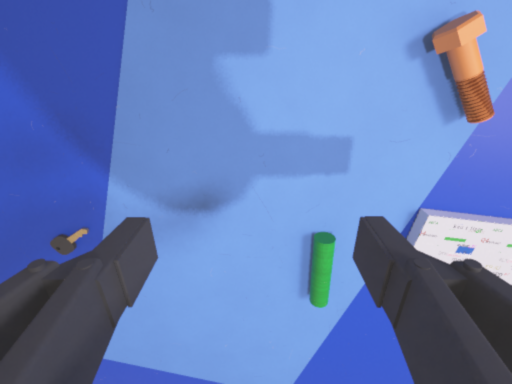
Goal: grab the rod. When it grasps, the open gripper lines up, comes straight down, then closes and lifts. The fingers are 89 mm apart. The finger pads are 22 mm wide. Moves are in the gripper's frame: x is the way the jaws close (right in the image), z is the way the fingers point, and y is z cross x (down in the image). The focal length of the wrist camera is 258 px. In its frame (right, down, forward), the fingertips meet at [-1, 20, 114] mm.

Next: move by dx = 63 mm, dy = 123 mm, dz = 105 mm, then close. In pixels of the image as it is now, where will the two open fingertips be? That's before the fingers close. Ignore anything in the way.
[275, 275] and [363, 275]

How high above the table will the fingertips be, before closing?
6 mm

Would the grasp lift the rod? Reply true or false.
true
